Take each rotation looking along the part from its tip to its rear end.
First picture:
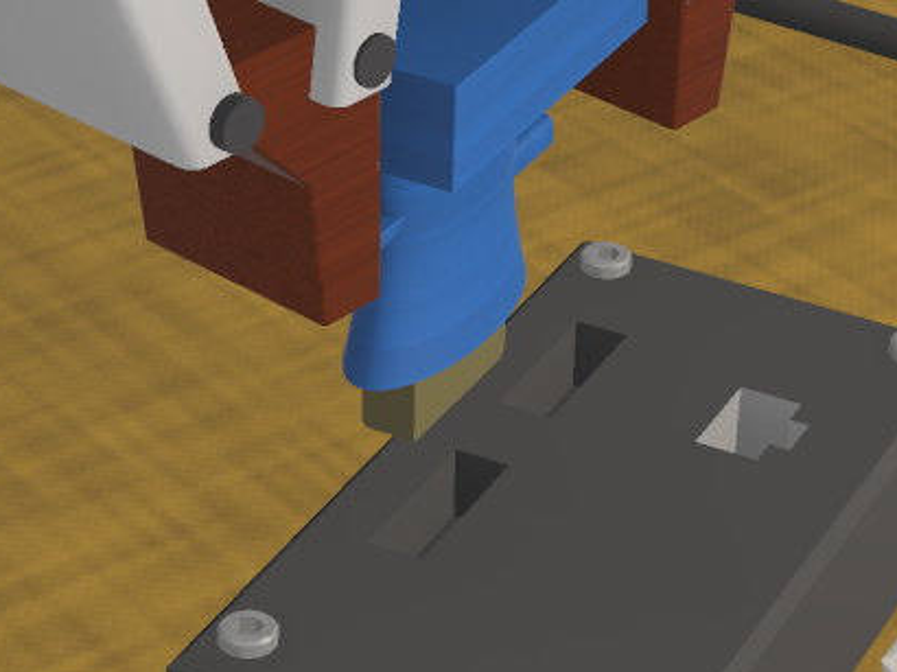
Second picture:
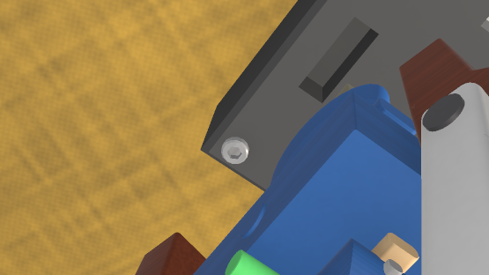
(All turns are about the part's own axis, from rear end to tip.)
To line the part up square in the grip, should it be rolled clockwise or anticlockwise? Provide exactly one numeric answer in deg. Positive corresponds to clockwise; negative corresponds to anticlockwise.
-12.6
